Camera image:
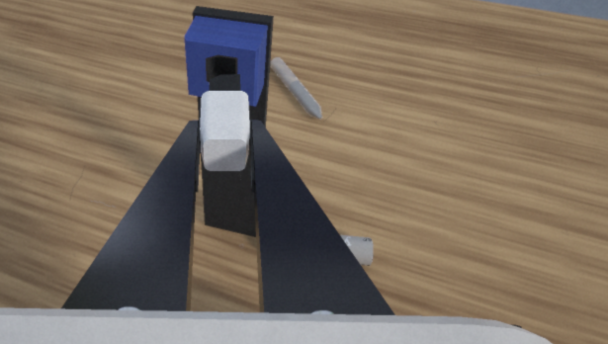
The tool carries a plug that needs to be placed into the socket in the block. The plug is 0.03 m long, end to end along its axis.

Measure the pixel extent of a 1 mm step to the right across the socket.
2.7
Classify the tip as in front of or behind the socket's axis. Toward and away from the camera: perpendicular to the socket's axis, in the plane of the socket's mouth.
In front
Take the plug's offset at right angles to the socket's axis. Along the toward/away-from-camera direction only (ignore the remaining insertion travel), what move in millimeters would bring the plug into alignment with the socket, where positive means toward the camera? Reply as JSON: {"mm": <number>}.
{"mm": -8.7}
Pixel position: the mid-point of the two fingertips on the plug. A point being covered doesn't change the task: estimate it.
(224, 125)
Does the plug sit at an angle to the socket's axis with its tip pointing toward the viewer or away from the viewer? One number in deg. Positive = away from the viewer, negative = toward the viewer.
7
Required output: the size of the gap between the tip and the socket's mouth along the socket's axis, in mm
17.3 mm
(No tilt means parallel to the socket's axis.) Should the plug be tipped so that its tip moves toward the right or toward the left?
Its tip should move toward the right.
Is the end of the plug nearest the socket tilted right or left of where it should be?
left
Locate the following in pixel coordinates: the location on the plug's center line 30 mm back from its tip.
(224, 154)
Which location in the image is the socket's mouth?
(221, 72)
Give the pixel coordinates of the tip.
(224, 90)
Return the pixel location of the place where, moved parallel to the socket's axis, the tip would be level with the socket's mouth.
(237, 59)
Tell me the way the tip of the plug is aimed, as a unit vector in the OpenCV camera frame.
[0.04, -0.69, 0.72]
